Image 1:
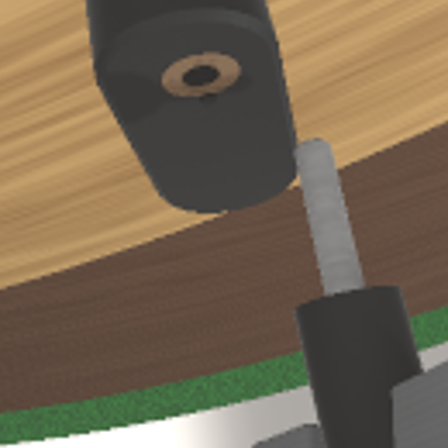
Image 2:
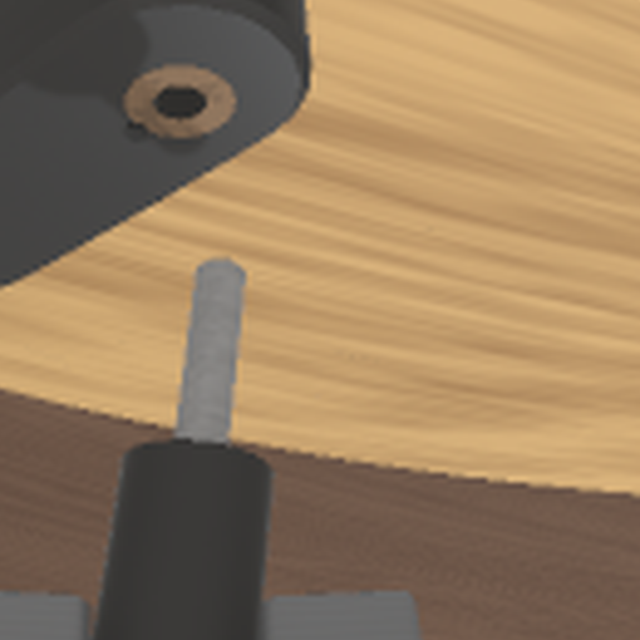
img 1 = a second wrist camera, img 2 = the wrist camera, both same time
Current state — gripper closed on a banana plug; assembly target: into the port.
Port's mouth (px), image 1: [200, 75]
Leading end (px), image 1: [311, 143]
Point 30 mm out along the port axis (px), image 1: [268, 339]
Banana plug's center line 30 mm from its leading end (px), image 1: [375, 413]
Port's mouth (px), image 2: [180, 102]
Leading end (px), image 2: [221, 267]
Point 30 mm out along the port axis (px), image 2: [178, 455]
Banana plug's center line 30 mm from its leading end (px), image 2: [177, 624]
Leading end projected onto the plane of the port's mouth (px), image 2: [219, 181]
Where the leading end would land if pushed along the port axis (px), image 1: [291, 77]
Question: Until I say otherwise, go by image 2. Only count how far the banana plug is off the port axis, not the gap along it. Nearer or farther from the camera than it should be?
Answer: farther
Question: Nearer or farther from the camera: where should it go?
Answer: nearer
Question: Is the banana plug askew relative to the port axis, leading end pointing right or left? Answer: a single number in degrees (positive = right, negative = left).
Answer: 6
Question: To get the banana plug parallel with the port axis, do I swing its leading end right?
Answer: No
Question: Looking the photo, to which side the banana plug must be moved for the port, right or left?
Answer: Left
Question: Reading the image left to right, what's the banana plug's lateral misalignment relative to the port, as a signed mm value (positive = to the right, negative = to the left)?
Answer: +3 mm
